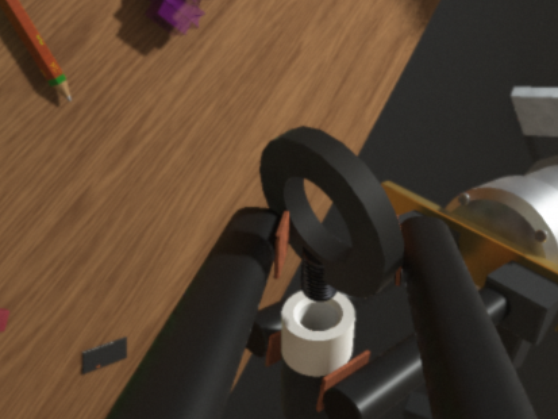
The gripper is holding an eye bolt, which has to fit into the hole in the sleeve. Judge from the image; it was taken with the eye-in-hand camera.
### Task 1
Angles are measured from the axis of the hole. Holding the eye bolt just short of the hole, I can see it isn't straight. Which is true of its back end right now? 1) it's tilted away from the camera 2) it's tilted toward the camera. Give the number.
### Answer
2
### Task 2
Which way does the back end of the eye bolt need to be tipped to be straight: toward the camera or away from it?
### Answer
The back end needs to be tipped away from the camera.
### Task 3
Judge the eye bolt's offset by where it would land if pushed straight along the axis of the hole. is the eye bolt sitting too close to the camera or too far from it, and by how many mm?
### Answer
too far from the camera, 1.5 mm
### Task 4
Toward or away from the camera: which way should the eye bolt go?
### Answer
Toward the camera
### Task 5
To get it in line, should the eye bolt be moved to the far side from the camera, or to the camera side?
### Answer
To the camera side, 1.5 mm.
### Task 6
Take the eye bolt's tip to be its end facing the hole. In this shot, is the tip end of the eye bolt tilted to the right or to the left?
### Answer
It's tilted to the left.
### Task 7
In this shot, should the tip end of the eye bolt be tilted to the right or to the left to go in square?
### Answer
It should be tilted to the right.
